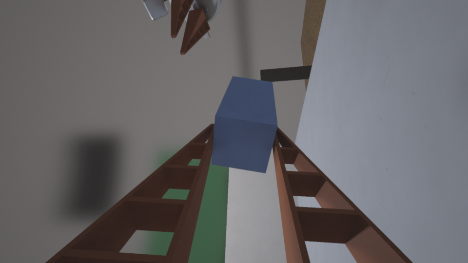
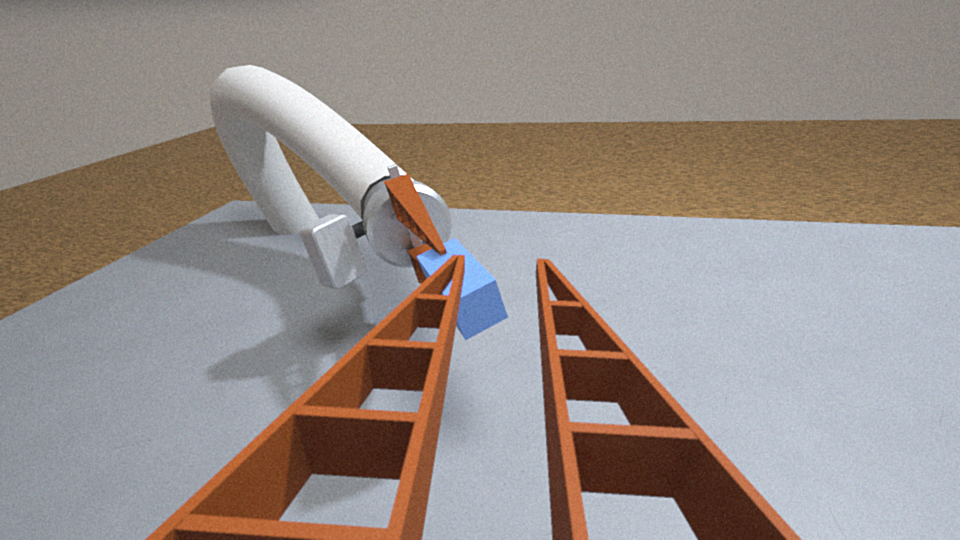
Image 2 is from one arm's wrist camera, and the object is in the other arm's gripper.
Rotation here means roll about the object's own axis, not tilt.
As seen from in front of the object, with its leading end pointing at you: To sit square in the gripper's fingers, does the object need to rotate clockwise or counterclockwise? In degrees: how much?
Clockwise, 5°

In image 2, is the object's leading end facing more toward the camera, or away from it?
Toward

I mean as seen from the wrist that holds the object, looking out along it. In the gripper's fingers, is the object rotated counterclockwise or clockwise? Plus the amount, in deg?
Clockwise, 5°

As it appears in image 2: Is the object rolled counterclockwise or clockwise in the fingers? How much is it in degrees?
Counterclockwise, 5°

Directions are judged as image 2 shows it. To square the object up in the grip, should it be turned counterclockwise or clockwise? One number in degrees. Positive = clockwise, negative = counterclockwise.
+5
